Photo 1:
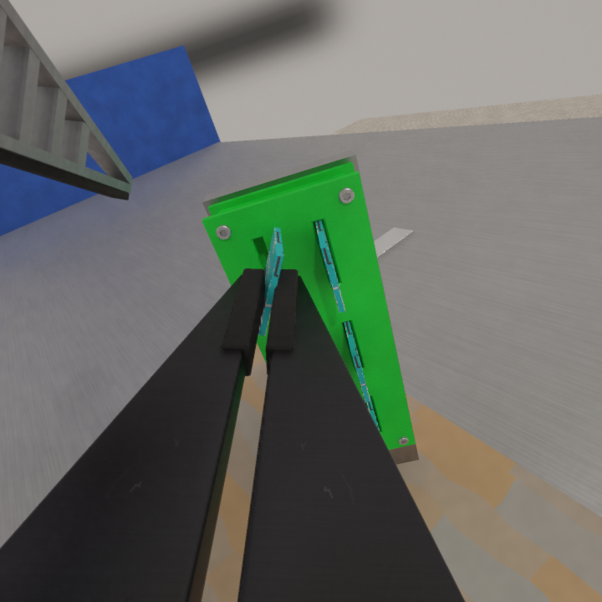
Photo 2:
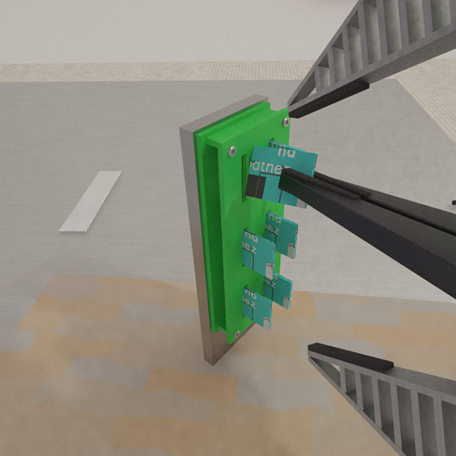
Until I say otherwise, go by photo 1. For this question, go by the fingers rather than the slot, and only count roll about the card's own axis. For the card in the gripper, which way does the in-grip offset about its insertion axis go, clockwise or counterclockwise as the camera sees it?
clockwise

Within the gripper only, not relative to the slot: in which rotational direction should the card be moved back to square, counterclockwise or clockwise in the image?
Counterclockwise

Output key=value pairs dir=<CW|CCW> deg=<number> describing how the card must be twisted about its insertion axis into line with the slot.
dir=CCW deg=30

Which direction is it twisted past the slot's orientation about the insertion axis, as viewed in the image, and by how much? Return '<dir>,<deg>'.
clockwise,30

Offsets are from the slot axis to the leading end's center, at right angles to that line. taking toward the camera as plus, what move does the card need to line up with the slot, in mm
-4.8 mm

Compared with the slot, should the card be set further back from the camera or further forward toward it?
Further back

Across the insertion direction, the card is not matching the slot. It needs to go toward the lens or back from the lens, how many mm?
Back from the lens, 4.8 mm.

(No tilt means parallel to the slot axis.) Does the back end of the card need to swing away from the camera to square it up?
Yes

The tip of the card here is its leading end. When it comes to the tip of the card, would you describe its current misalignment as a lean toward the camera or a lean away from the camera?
Away
